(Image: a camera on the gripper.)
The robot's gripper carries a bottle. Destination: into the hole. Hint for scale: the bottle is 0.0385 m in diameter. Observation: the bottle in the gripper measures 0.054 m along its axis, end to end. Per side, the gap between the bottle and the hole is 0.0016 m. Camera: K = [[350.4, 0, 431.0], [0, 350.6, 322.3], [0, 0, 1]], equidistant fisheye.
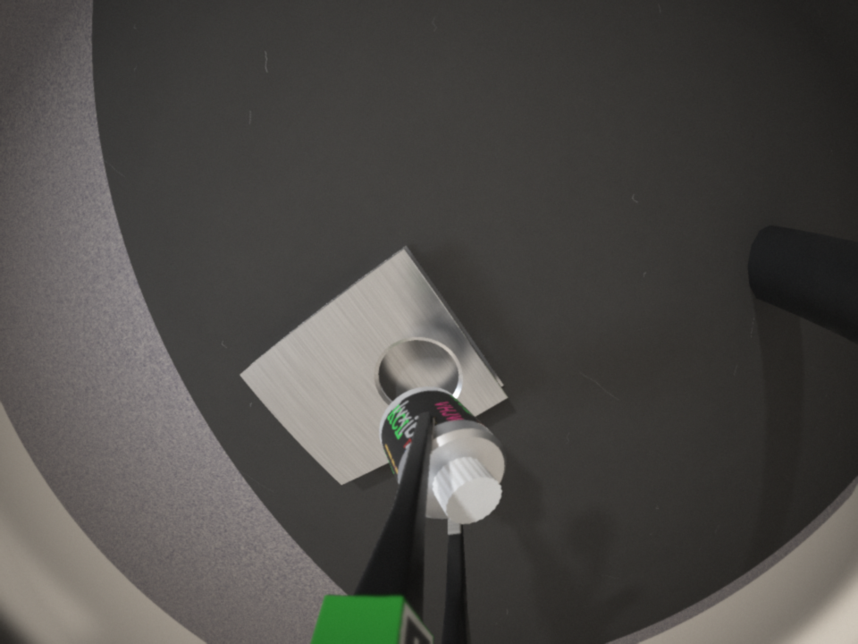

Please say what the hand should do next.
Swing the bottle's back end 19 degrees left and 8 degrees farther from the camera, pivoting on its leading end. Shift the bottle 3.8 mm left and 6.2 mm closer to the camera. Then slide it straight in.
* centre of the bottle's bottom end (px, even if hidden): (421, 425)
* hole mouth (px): (418, 379)
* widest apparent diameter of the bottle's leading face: 78 px
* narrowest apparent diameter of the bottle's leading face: 65 px
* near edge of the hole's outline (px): (421, 341)
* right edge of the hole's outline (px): (458, 382)
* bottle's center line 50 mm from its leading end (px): (468, 493)
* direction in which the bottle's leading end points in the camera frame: [-0.33, -0.19, 0.93]
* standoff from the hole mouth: 32.3 mm
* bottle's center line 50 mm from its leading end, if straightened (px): (414, 510)
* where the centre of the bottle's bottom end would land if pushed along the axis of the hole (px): (424, 390)
